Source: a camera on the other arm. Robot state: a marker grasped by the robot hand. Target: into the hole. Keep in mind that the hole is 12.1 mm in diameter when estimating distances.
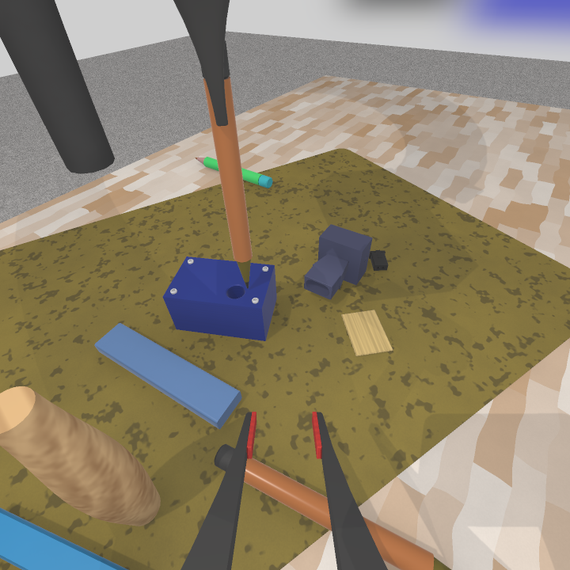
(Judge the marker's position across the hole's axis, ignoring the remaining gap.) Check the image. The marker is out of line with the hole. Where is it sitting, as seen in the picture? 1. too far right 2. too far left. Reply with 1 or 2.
1

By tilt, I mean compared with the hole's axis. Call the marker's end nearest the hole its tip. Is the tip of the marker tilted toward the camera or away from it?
toward

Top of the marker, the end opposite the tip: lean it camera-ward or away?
Camera-ward

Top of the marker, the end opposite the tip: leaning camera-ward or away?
Away
